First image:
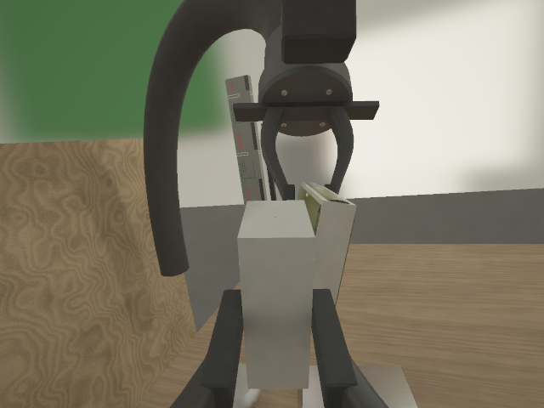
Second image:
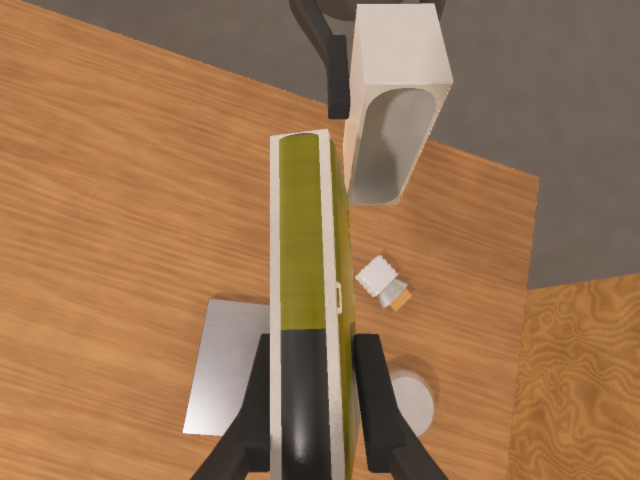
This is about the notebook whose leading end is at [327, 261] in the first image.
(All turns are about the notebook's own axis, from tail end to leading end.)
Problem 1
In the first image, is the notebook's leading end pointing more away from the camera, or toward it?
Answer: Toward
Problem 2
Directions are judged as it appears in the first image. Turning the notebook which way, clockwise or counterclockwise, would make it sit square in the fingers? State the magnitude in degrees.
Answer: 10° counterclockwise
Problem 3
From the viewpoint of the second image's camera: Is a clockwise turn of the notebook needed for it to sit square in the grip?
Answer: Yes
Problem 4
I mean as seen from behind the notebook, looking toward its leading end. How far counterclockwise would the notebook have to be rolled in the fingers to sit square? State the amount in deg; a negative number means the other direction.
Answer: -10
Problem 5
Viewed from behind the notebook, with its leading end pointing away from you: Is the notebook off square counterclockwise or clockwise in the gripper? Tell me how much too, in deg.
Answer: 10° counterclockwise
